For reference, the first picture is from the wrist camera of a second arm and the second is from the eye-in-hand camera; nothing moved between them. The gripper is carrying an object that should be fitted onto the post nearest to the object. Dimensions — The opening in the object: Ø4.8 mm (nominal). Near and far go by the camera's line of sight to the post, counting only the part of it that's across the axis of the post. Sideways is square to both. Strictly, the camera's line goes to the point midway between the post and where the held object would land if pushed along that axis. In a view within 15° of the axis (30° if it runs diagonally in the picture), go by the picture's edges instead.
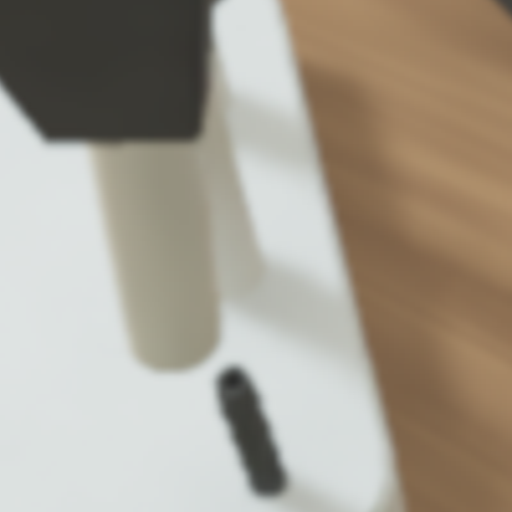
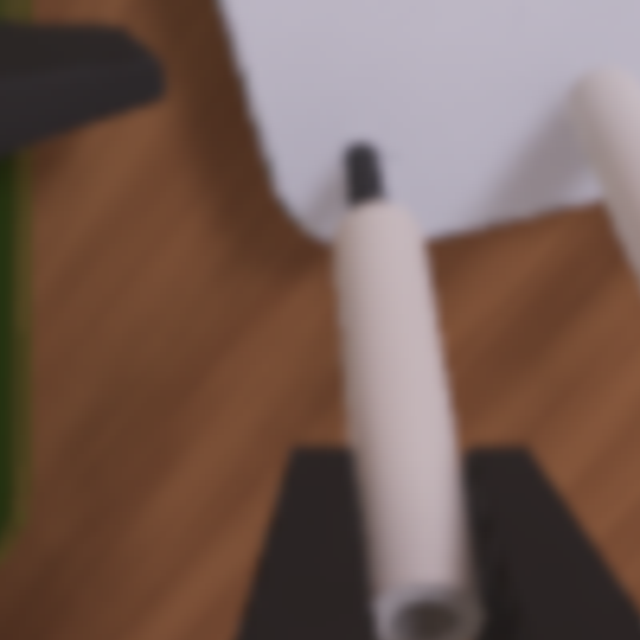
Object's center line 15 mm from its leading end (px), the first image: [155, 221]
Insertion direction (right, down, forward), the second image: [0.00, -0.46, 0.89]
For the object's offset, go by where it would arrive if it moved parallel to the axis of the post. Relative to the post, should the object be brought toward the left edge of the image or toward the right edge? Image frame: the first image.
It should be brought toward the right edge.
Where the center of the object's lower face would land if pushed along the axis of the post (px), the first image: [192, 381]
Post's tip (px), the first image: [231, 379]
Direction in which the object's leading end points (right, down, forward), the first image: [-0.09, 0.54, 0.83]
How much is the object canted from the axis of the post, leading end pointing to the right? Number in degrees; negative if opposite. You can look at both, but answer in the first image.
-7
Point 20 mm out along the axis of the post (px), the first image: [181, 236]
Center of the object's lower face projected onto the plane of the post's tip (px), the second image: [372, 203]
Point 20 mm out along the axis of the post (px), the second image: [386, 340]
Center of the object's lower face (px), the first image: [174, 335]
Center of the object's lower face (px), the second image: [377, 236]
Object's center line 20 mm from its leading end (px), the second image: [393, 373]
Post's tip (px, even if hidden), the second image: [372, 234]
